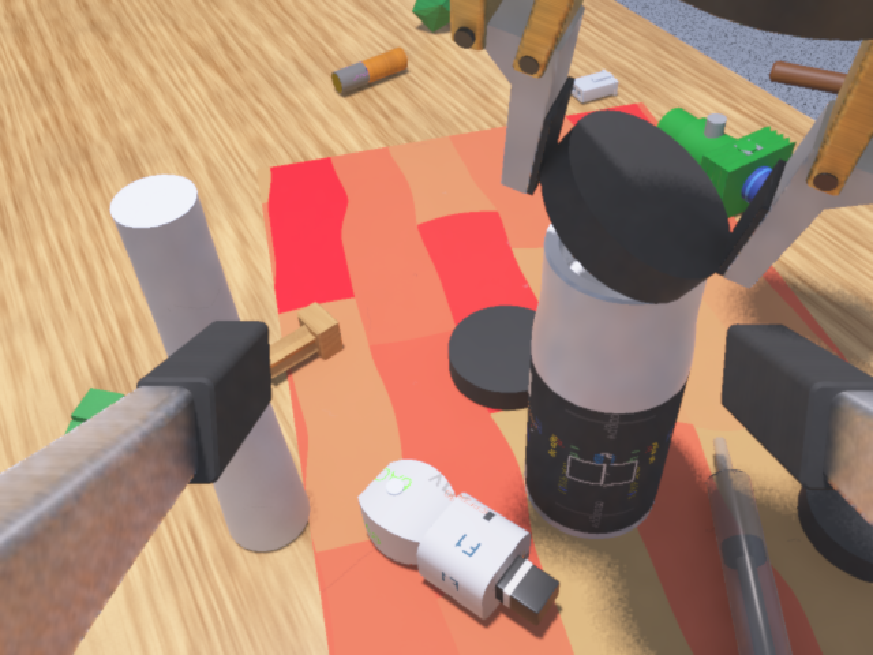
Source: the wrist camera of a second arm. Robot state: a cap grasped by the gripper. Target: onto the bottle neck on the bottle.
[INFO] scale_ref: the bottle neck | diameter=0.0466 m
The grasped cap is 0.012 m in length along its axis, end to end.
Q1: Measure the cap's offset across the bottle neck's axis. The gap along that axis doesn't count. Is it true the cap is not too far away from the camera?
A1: Yes
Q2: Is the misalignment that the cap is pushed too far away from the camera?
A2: No
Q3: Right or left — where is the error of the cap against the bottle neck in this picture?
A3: Left
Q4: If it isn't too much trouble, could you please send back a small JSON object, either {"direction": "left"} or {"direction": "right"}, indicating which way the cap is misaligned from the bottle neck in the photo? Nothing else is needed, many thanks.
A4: {"direction": "left"}
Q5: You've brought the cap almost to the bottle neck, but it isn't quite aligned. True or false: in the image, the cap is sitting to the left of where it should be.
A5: True
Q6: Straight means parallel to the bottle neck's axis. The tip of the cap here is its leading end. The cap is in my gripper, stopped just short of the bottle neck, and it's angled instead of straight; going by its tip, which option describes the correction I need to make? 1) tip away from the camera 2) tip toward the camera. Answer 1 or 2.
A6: 2
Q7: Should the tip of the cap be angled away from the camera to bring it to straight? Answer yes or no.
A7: no
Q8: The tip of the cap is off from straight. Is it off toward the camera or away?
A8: away
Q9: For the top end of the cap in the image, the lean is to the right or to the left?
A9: right
